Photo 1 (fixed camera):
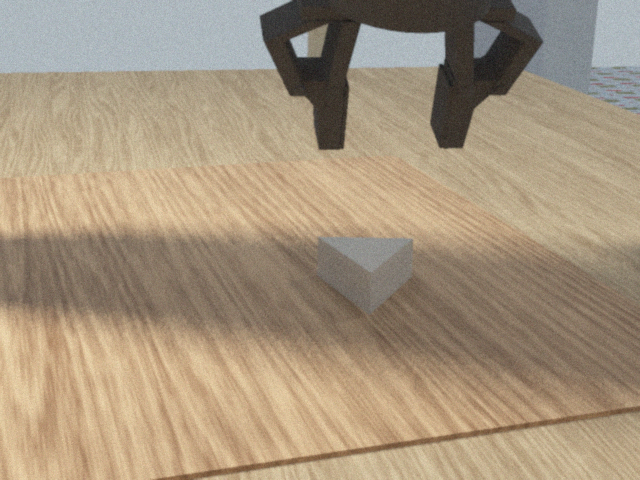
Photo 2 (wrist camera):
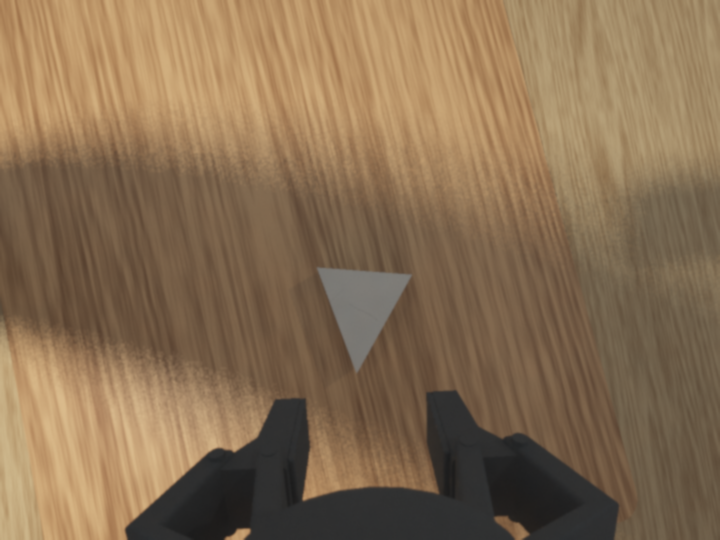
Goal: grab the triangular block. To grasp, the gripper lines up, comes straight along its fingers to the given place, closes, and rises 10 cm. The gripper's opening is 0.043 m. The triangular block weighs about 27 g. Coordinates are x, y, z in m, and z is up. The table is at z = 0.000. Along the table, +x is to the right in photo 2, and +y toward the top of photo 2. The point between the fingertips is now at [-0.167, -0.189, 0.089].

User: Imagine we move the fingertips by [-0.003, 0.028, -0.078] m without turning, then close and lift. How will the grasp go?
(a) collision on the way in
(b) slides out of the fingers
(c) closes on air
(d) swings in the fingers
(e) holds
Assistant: e

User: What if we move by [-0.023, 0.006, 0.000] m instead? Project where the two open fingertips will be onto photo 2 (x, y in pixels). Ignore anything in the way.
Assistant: [245, 405] and [363, 400]

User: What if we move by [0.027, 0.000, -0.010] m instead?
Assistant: [381, 415] and [492, 410]

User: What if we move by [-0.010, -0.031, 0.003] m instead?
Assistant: [277, 514] and [399, 508]
